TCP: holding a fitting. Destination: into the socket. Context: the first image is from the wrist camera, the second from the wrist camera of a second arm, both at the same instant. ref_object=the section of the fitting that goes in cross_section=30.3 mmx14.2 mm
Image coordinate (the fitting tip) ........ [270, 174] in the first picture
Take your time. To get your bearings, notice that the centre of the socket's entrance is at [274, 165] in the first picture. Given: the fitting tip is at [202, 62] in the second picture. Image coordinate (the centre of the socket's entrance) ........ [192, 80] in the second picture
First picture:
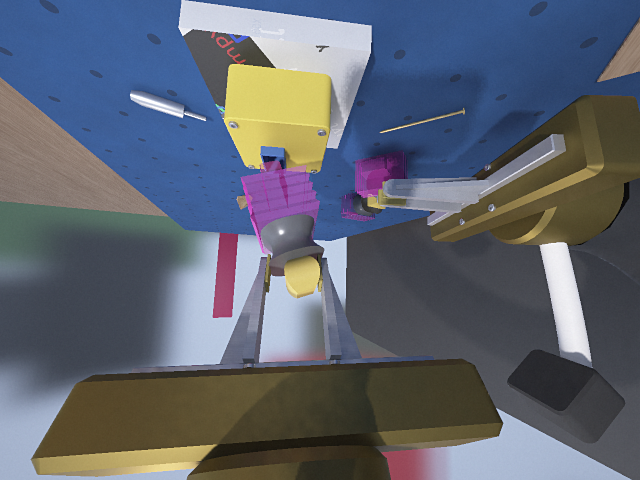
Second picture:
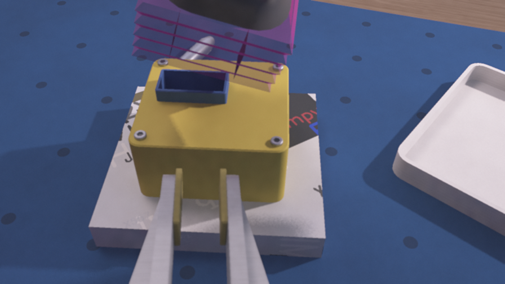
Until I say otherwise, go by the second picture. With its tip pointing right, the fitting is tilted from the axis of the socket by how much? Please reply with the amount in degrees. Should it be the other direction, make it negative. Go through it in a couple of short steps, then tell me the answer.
Tip at [202, 62]
30 mm back along its center line: [215, 21]
If it were straight, that would be at [198, 4]
The difference has a component of 14.9 px right
At about 2.41 px/mm, that's 14.9 / 2.41 = 6.2 mm
Its rear end leans asin(6.2 / 30) = 12° that way, so its tip points left
So: -12

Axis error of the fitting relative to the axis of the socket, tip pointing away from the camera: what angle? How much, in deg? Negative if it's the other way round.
21

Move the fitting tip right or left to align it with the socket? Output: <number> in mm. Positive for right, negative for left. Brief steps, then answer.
Tip at [202, 62], socket at [192, 80]
Gap along the axis ≈ 9.4 mm
Pushed straight in, it lands at [204, 78]
Its miss has a component of 11.4 px right
Scale that way ≈ 2.1 px/mm
Offset = 11.4 / 2.1 = 5.4 mm
So: -5.4

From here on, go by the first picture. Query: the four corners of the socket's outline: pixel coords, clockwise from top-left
[262, 155], [282, 157], [284, 174], [267, 172]

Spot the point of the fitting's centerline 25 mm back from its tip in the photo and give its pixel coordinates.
[278, 201]

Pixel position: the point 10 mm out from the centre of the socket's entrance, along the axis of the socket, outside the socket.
[273, 177]

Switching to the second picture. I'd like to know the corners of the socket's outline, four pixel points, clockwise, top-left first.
[163, 70], [226, 72], [223, 91], [158, 88]

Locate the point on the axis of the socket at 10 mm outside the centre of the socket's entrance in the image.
[191, 63]

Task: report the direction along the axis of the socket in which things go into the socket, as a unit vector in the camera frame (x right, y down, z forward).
[-0.01, 0.71, 0.71]

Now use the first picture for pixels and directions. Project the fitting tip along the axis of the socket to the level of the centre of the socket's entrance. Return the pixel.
[271, 162]

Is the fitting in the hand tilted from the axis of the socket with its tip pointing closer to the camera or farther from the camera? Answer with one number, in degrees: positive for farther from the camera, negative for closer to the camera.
18

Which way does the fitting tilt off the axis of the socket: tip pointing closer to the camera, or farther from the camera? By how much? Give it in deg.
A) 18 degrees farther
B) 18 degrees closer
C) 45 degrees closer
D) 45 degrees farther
A
